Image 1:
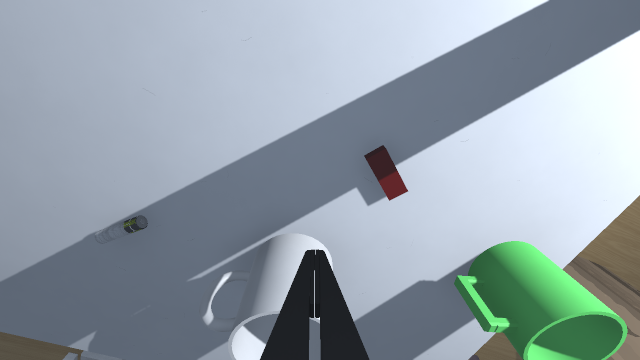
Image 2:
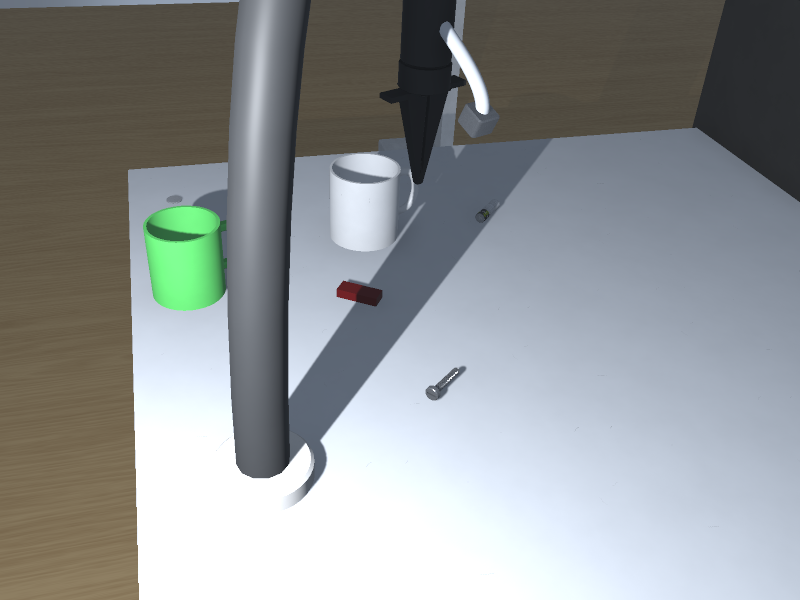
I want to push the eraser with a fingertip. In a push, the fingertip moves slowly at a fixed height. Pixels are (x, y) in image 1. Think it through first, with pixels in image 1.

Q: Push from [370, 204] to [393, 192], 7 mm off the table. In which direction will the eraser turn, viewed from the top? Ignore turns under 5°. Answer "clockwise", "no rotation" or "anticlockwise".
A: Center of mass: [386, 173]
Looking along the push, its line passes 21 mm right of the center of mass.
Pushing on the right turns it counterclockwise.
Answer: anticlockwise
